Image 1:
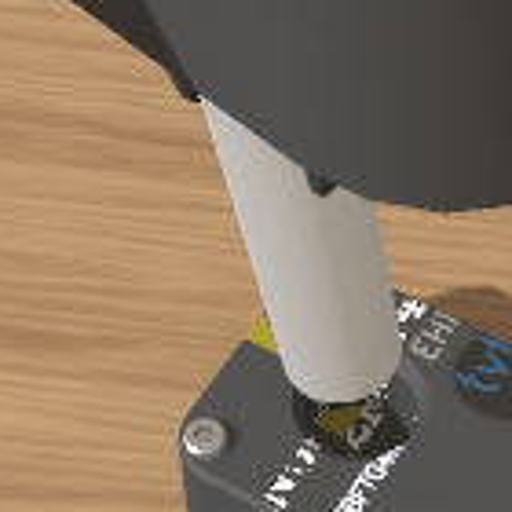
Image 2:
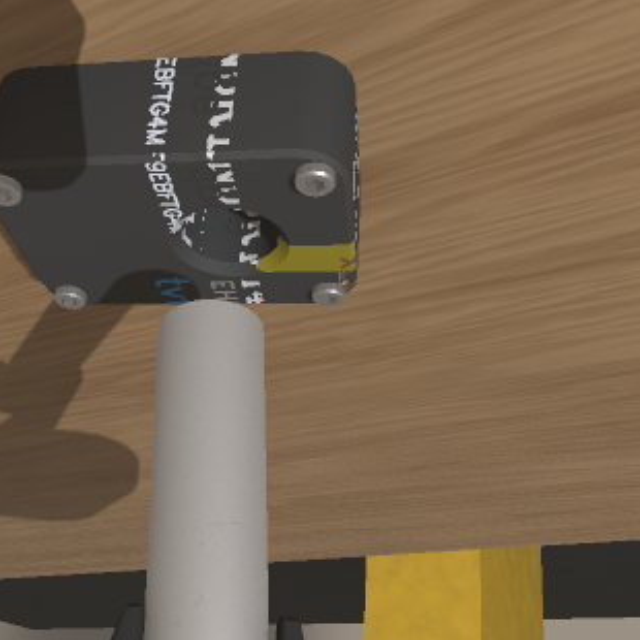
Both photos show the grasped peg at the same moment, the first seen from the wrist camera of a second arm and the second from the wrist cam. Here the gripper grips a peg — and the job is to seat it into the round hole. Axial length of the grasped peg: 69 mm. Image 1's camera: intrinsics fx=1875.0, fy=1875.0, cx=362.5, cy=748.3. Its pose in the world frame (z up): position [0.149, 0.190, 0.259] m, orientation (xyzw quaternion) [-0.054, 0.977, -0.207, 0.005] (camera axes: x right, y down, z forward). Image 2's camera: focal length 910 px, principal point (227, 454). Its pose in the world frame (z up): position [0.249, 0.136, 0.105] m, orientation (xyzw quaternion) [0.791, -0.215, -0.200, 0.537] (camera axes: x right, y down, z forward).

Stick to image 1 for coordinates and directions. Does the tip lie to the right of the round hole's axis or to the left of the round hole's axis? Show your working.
Tip at (342, 350), round hole at (361, 402)
Gap along the axis ≈ 21.1 mm
Pushed straight in, it lands at (341, 432)
Its miss has a component of 19.0 px left
Scale that way ≈ 6.44 px/mm
Offset = 19.0 / 6.44 = 3.0 mm
Answer: left
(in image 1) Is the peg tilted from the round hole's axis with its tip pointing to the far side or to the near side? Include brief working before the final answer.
If it were straight, the peg would be seen about 36° from end-on
It's seen about 34° from end-on
Its tail end leans 36 - 34 = 2° to the near side, so its tip points to the far side
Answer: far side
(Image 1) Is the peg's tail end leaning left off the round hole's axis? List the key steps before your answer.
Tip at (342, 350)
30 mm back along its center line: (309, 222)
If it were straight, that would be at (343, 211)
The difference has a component of 33.4 px left
At about 7.71 px/mm, that's 33.4 / 7.71 = 4.3 mm
Its tail end leans asin(4.3 / 30) = 8° that way, so its tip points right
Answer: yes
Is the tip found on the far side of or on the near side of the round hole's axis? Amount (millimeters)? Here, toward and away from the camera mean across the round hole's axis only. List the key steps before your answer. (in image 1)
Image 1: tip at (342, 350), round hole at (361, 402)
Image 2: tip at (211, 331), round hole at (229, 244)
Let g be the gap along the axis, d the offset away from image 1's camera, and s the offset to the right in image 1
s ≈ -2.9 mm
In image 1 it looks 7.3 mm out along the axis: 0.56 g + 0.83 d + 0.01 s = 7.3
In image 2 it looks 14.4 mm out along the axis: 0.84 g + 0.4 d + 0.37 s = 14.4
Solving: g = 20.9 mm, d = -5.3 mm
Answer: near side, 5.3 mm
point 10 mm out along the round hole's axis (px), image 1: (361, 364)
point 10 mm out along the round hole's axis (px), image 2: (224, 292)
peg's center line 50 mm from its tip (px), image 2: (206, 624)
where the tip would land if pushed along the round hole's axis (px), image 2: (222, 224)
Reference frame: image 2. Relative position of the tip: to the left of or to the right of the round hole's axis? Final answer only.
left
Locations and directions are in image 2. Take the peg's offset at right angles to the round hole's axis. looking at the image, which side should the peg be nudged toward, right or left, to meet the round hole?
right
